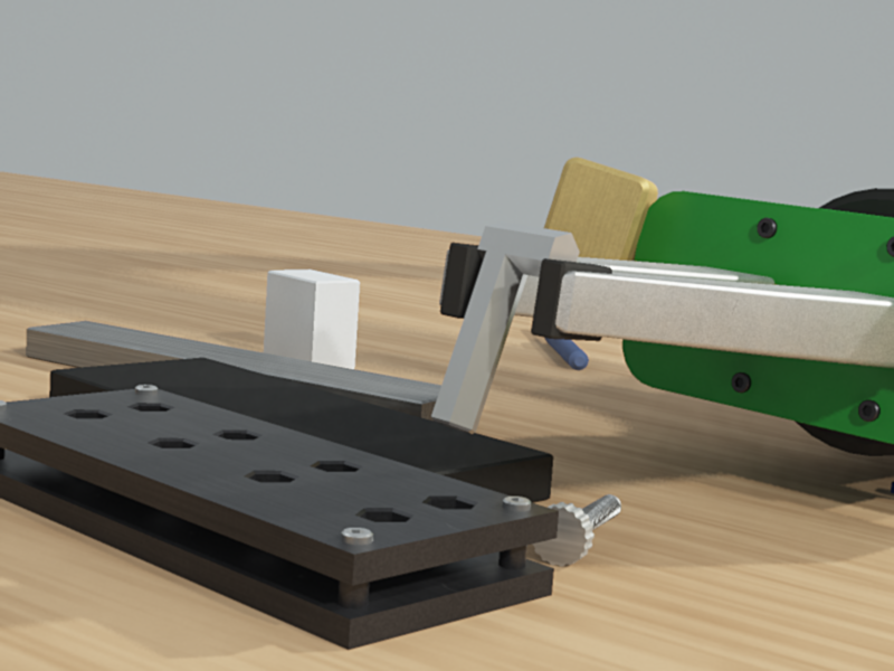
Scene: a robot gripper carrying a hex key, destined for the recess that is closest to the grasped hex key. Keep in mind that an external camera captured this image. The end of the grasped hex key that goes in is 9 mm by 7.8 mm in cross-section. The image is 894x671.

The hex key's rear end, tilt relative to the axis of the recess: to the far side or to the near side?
Far side

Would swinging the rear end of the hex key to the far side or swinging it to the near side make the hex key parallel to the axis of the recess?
Near side

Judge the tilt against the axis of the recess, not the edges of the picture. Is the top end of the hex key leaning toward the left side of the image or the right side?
Right side

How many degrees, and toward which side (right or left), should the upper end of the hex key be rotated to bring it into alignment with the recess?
14° to the left

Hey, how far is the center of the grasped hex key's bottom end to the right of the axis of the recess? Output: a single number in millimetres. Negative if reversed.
-0.5

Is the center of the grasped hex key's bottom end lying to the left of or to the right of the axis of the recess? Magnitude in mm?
Left, 0.5 mm
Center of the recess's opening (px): (450, 502)
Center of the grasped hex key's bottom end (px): (452, 427)
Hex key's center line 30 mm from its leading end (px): (504, 271)
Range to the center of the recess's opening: 29.0 cm
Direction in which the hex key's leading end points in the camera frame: [-0.32, 0.94, -0.11]
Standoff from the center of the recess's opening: 14.1 mm
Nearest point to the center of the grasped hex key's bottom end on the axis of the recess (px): (455, 426)
